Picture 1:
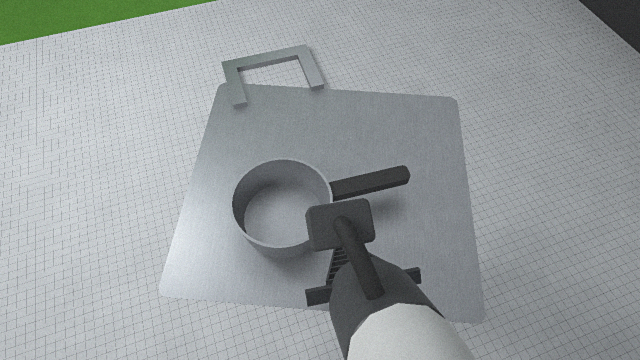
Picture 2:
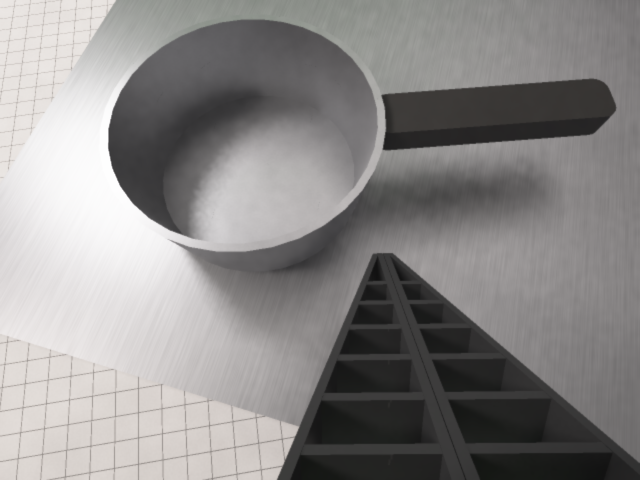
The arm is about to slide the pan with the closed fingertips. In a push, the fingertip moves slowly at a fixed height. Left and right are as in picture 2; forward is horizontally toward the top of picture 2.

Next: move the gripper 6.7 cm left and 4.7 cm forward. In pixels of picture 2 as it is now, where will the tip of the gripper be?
[223, 165]

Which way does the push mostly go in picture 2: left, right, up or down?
left

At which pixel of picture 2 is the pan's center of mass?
[269, 156]

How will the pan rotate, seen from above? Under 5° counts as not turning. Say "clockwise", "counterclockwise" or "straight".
clockwise

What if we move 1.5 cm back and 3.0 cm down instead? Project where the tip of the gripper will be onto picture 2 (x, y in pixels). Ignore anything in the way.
[376, 318]

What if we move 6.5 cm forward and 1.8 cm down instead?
[370, 152]
